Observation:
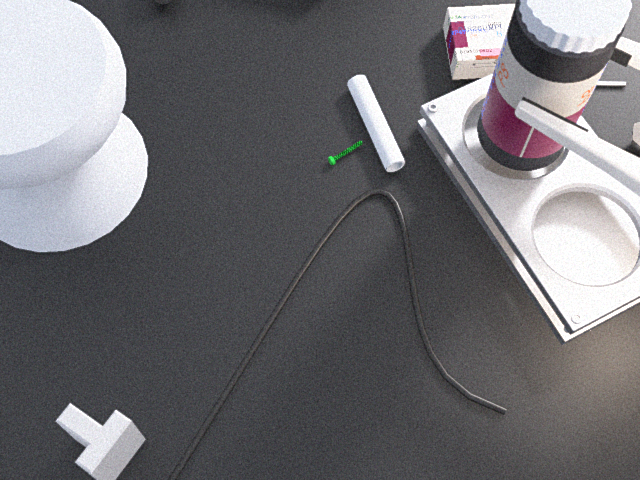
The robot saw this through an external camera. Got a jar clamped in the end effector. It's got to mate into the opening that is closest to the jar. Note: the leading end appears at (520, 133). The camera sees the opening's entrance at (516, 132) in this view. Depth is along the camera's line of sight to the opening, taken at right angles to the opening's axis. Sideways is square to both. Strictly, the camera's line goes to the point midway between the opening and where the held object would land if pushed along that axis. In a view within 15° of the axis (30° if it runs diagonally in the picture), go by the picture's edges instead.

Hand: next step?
It's lined up and straight, so guide it straight in.
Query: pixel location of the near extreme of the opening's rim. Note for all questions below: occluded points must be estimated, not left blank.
(499, 173)
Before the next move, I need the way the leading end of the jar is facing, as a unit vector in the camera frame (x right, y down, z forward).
[-0.01, 0.41, 0.91]
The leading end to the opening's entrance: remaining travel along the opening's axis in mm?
0 mm
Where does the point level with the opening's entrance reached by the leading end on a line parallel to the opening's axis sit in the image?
(520, 134)
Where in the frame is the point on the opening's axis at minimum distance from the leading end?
(516, 132)
